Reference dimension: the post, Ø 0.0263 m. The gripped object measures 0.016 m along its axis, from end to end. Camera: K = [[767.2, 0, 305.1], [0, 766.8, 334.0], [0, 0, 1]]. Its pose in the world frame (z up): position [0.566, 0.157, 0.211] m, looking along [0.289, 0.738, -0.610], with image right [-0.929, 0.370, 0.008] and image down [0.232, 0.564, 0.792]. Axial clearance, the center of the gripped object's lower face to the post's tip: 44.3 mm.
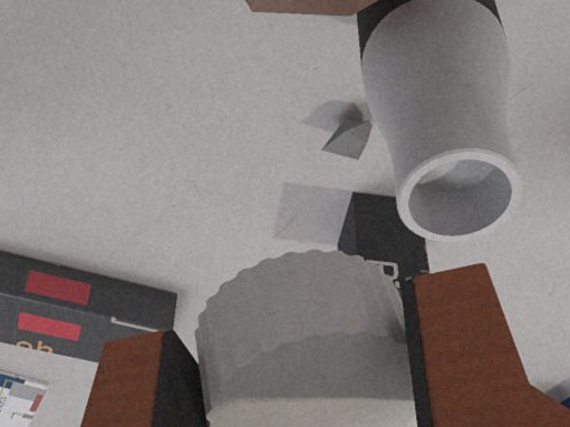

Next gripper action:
Swing the gripped object's back end 11 degrees to the left, pivoting on its leading end. Shift the gripped object 31.3 mm to the right and 18.6 mm further from the camera. Then guide it straight on.

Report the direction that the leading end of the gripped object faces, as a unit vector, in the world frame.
[0.20, -0.02, -0.98]

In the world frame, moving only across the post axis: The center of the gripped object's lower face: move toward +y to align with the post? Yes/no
Yes

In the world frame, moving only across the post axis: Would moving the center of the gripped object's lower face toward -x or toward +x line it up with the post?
-x

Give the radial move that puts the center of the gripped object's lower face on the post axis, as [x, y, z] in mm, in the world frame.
[-26.4, 25.0, 0.0]

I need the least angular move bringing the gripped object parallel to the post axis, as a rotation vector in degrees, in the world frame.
[1, 11, 0]

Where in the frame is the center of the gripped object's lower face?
(299, 326)

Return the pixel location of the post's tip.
(459, 199)

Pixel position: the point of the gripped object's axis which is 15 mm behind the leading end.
(318, 401)

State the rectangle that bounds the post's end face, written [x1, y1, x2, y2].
[400, 152, 520, 241]

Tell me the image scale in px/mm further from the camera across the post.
3.5

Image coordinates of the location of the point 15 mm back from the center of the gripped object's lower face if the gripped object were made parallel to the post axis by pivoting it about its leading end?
(299, 406)

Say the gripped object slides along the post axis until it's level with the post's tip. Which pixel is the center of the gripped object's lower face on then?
(298, 149)
